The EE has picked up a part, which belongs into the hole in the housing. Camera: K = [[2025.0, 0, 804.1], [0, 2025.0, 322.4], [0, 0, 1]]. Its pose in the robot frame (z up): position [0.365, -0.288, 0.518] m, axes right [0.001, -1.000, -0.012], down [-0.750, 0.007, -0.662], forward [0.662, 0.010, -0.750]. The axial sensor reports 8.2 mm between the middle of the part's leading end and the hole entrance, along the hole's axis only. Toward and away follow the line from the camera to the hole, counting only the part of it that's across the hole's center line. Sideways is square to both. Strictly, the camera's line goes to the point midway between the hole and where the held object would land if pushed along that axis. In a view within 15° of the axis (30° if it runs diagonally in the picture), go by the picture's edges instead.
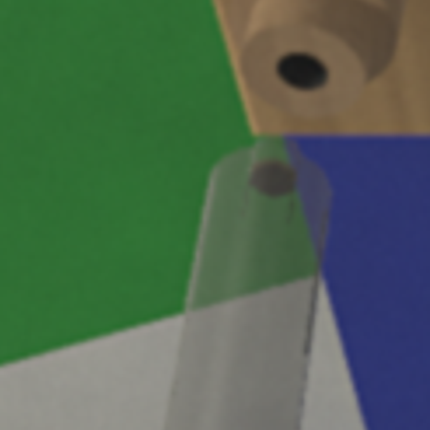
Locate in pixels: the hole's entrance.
(302, 71)
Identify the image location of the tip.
(277, 150)
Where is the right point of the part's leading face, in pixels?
(300, 155)
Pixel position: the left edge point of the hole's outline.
(277, 64)
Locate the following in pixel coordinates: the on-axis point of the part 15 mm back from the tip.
(255, 284)
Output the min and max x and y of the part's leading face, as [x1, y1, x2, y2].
[254, 133, 300, 166]
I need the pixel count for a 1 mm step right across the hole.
12.2
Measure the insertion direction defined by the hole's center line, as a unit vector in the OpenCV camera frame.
[0.01, -0.75, 0.66]
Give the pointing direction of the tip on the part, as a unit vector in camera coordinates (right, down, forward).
[-0.06, -0.75, 0.66]
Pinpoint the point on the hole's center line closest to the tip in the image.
(285, 138)
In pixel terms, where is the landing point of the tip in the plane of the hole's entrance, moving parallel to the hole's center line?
(294, 83)
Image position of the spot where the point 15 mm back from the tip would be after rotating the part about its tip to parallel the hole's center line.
(243, 284)
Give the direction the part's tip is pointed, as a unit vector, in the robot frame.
[1.00, 0.06, 0.00]
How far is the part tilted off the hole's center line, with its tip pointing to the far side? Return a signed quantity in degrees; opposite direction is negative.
1
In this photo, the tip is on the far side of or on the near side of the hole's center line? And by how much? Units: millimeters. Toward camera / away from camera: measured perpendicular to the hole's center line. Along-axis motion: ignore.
2 mm to the far side
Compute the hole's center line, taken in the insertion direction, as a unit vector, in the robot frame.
[1.00, 0.00, 0.00]
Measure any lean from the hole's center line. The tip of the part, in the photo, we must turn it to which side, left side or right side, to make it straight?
right
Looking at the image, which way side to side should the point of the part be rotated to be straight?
Right
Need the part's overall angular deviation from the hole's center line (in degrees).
4
